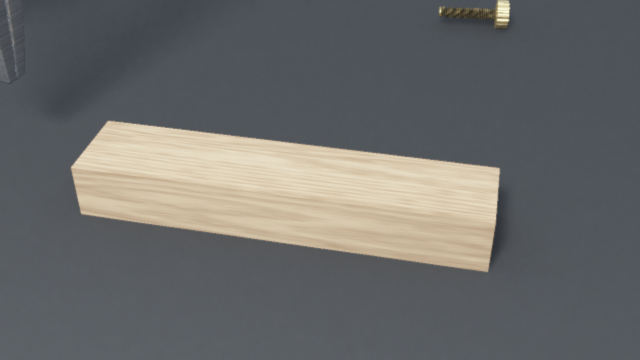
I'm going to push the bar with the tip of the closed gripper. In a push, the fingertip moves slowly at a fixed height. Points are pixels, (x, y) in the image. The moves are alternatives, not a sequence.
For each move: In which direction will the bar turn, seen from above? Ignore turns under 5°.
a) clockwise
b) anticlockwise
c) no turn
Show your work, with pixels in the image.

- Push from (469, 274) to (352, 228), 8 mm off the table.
Center of mass: (285, 191)
The line of the push goes through the center of mass.
The fingertip meets that side 70° from head-on, so it slides along it, and the force ends up right of the center of mass.
That turns it counterclockwise.
Answer: b

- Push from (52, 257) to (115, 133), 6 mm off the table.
Center of mass: (285, 191)
Looking along the push, its line passes 101 mm left of the center of mass.
Pushing on the left turns it clockwise.
Answer: a

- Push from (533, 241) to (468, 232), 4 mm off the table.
Center of mass: (285, 191)
The line of the push goes through the center of mass.
That leaves almost no lever to turn it.
Answer: c

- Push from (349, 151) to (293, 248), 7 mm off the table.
Center of mass: (285, 191)
Looking along the push, its line passes 16 mm left of the center of mass.
Pushing on the left turns it clockwise.
Answer: a

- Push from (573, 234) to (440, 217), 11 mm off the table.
Center of mass: (285, 191)
The line of the push goes through the center of mass.
That leaves almost no lever to turn it.
Answer: c

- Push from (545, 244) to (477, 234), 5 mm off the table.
Center of mass: (285, 191)
The line of the push goes through the center of mass.
That leaves almost no lever to turn it.
Answer: c
